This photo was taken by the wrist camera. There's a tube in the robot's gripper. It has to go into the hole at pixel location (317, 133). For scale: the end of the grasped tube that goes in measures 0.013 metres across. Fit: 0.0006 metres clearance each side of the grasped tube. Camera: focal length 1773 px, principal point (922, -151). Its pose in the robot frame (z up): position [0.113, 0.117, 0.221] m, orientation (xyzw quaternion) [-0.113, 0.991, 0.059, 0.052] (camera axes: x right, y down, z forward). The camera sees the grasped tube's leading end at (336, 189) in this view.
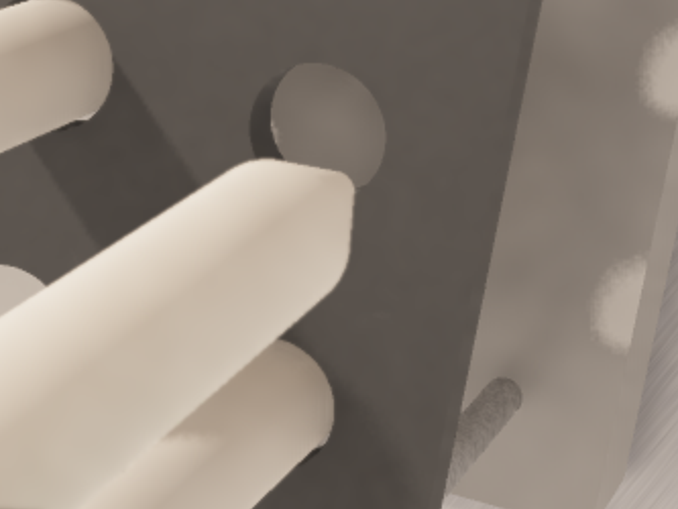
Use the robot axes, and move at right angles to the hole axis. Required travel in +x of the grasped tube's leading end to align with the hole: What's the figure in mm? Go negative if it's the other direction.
10
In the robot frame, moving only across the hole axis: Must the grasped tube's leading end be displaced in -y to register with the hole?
no
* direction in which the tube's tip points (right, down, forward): [0.12, -0.14, 0.98]
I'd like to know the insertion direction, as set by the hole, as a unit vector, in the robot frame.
[0.00, 0.00, -1.00]
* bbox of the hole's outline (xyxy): [249, 63, 385, 202]
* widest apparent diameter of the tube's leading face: 36 px
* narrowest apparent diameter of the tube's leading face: 33 px
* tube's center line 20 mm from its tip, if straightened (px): (223, 264)
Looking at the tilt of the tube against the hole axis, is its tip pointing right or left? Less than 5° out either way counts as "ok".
ok
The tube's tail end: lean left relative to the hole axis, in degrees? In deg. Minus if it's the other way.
0
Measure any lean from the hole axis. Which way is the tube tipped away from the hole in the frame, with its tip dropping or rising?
rising
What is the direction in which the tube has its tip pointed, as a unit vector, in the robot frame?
[0.01, -0.04, -1.00]
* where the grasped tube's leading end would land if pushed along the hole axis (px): (417, 135)
